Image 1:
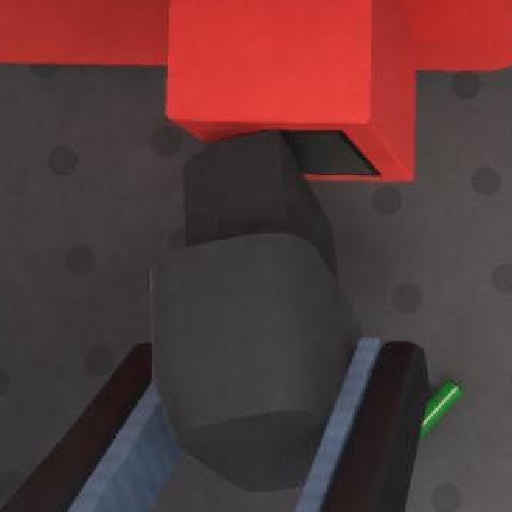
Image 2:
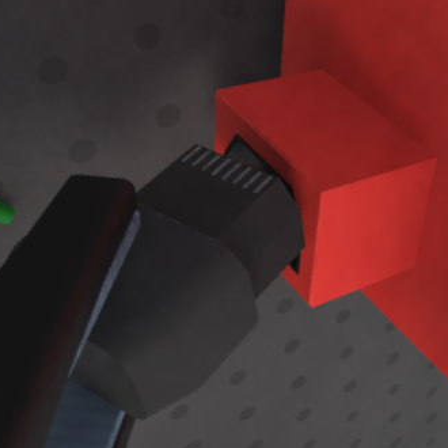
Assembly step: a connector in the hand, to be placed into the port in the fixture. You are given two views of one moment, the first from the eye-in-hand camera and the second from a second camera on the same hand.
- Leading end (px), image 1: (258, 189)
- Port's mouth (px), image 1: (307, 154)
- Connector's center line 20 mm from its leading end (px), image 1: (270, 348)
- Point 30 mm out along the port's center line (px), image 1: (301, 412)
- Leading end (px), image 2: (243, 190)
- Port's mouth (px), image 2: (261, 197)
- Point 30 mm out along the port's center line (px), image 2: (50, 258)
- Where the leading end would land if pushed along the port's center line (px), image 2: (273, 182)
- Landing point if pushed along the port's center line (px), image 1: (259, 147)
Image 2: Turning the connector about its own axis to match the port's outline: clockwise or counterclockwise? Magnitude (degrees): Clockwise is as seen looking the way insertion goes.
1° clockwise
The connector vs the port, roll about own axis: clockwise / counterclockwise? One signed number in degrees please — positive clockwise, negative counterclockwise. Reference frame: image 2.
-1
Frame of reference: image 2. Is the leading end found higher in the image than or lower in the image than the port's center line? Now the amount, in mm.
1.6 mm higher
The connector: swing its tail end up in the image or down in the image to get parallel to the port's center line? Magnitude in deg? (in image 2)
23° up
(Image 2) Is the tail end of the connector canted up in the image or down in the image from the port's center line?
Down
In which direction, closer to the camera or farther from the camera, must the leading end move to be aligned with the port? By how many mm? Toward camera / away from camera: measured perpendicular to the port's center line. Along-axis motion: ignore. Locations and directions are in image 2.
5.2 mm farther
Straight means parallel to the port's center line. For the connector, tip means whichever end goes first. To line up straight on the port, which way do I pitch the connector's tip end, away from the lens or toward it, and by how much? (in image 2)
Toward the lens, 10°
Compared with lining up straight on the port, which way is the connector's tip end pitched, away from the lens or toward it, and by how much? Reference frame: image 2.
Away from the lens, 10°
